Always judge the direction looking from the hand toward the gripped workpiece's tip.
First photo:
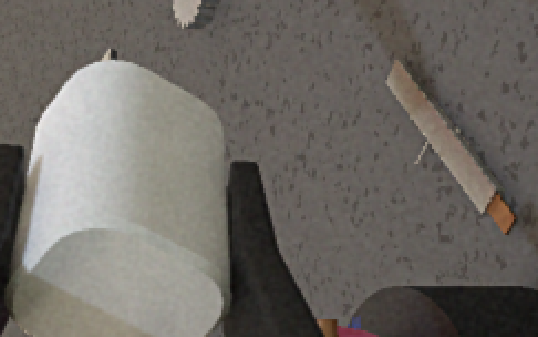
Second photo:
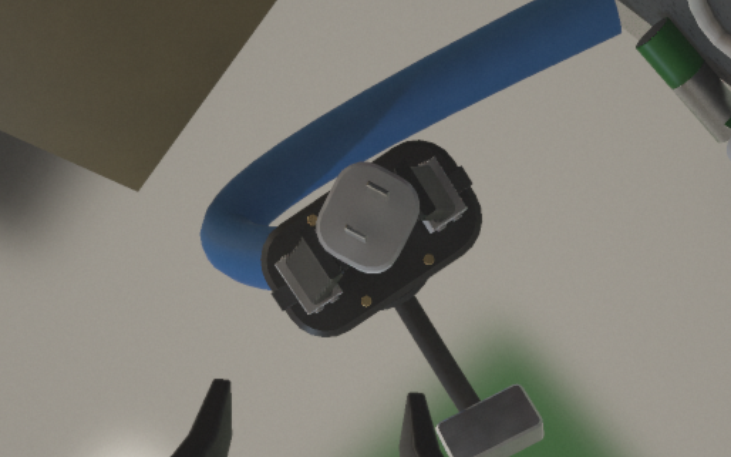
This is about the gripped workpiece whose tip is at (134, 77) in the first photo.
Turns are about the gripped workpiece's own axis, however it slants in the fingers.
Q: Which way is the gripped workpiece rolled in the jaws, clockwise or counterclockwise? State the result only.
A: clockwise

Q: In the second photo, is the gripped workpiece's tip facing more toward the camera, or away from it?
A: toward

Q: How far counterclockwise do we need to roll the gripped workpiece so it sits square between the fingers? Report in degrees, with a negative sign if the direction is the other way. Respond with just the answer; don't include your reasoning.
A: 29
